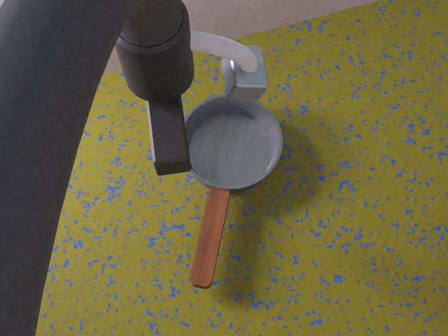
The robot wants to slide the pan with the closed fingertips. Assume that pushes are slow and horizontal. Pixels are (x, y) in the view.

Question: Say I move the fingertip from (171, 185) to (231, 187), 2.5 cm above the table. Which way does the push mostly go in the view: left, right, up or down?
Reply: right

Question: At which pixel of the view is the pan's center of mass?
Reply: (228, 156)

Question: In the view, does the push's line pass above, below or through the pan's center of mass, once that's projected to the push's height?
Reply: Below it

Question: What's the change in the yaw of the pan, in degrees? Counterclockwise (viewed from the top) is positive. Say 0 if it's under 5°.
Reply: 26
